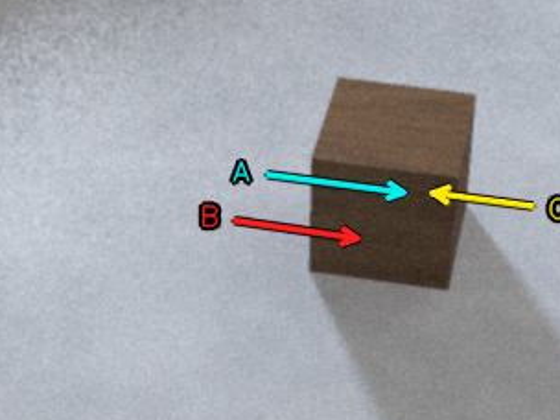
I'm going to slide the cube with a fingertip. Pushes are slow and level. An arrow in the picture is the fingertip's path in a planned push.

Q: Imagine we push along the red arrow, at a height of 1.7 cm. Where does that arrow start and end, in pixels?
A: From (235, 220) to (357, 238)

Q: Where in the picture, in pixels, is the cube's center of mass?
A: (392, 182)

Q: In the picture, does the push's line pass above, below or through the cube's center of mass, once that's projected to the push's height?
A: Below it

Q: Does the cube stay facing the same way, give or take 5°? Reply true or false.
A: false
